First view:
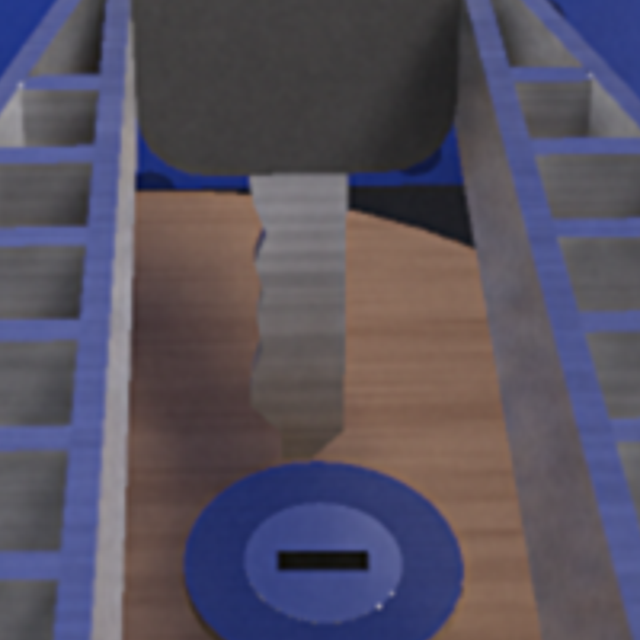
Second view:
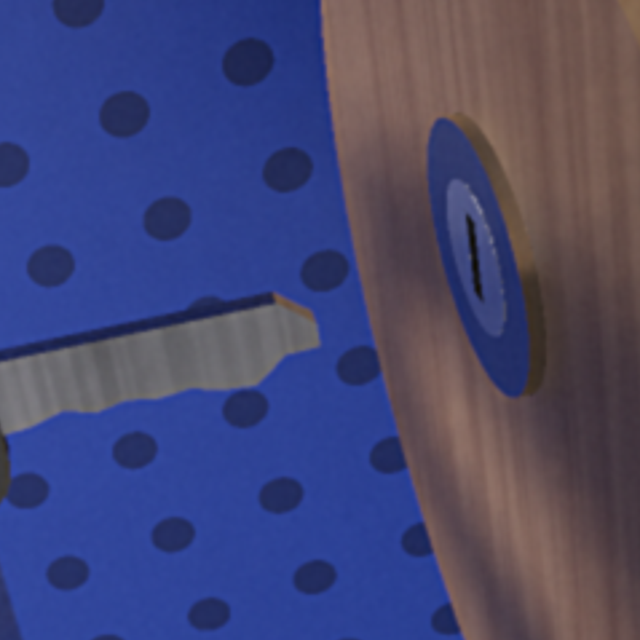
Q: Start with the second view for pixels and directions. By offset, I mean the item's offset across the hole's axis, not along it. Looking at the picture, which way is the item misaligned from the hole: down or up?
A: Down
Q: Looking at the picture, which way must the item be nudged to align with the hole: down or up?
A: Up
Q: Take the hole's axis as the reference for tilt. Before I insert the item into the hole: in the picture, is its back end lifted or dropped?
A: Lifted
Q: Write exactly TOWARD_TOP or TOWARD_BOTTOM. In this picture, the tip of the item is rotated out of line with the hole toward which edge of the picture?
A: TOWARD_BOTTOM
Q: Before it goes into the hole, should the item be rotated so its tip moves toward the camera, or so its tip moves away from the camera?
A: It should be rotated so its tip moves away from the camera.
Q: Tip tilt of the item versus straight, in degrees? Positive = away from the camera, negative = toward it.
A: -3°
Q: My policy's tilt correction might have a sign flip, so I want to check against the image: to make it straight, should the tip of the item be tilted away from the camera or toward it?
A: The tip should be tilted away from the camera.
